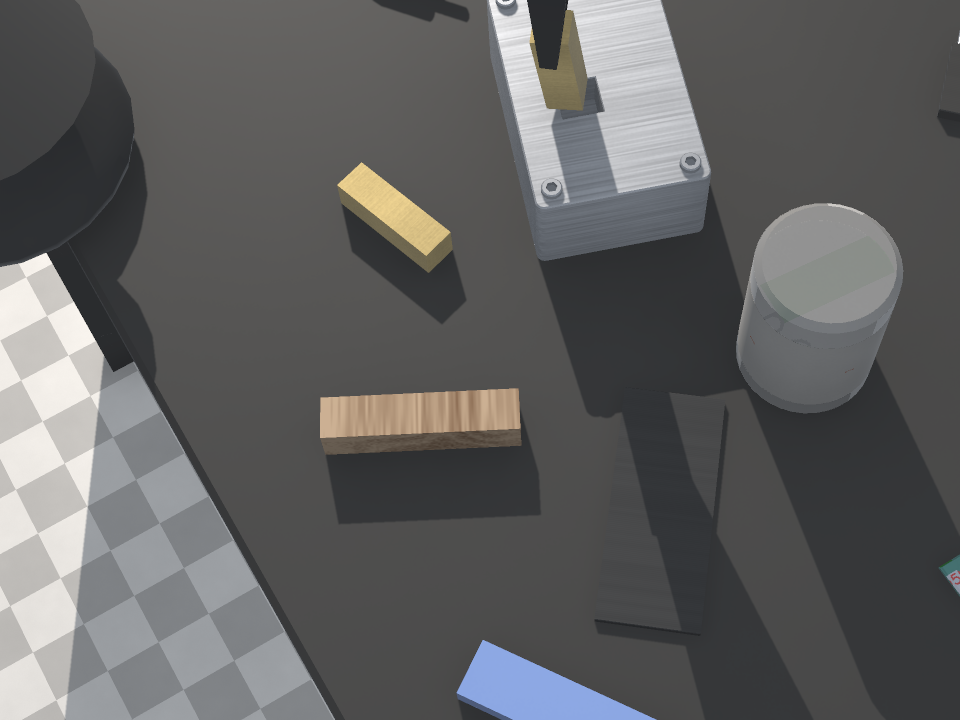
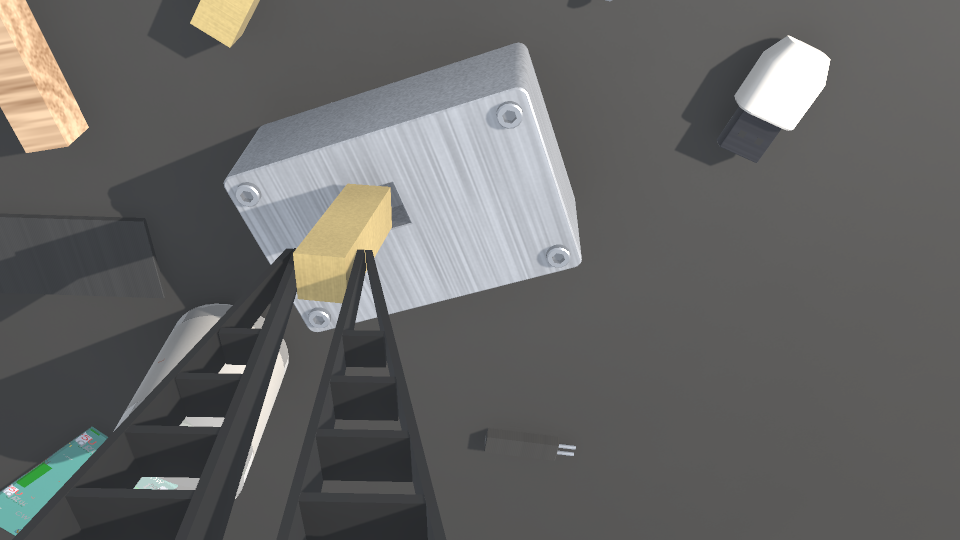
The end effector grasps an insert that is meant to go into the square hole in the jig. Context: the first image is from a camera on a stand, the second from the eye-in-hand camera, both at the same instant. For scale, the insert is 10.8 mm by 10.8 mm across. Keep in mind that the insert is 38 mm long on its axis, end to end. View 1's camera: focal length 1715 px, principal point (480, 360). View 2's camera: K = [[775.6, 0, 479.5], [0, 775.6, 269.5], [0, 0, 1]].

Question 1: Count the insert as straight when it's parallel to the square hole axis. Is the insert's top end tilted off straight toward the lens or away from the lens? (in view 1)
Toward the lens, 5 degrees.
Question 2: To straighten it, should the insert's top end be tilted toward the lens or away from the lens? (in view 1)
Away from the lens, 5 degrees.
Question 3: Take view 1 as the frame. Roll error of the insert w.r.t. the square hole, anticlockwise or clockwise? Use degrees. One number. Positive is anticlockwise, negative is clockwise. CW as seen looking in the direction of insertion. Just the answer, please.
-20
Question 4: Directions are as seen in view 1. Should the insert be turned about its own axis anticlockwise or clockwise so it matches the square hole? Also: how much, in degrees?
20 degrees anticlockwise
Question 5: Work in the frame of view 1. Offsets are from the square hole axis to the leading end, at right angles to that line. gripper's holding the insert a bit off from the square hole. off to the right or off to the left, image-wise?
to the left
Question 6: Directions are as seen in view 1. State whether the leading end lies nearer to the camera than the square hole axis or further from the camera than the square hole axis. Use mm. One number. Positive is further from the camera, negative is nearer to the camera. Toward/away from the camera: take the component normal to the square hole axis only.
-1.1
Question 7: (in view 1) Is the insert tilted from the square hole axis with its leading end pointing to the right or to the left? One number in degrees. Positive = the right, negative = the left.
7
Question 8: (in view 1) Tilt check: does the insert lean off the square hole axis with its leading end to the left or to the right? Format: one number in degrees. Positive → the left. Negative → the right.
-7
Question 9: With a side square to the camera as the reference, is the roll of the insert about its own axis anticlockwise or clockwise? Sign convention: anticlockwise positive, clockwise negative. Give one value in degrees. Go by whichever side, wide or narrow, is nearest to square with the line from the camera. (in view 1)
-19
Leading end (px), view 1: (567, 93)
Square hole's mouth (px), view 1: (579, 97)
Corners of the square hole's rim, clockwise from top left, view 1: (554, 84), (595, 77), (604, 110), (563, 118)
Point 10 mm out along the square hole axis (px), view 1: (579, 78)
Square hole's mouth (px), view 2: (379, 209)
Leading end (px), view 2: (369, 205)
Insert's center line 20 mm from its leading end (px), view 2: (346, 241)
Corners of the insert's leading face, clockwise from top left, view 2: (347, 183), (390, 186), (391, 227), (349, 223)
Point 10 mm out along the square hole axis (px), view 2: (373, 230)
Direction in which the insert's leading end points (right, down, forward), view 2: [0.14, -0.47, 0.87]
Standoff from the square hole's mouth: 3.8 mm
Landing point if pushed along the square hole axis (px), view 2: (372, 197)
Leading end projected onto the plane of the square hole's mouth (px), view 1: (567, 100)
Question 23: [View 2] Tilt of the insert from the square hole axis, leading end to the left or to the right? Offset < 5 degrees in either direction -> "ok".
Right
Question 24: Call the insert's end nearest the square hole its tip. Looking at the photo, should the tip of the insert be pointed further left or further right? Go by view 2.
It should be pointed further left.
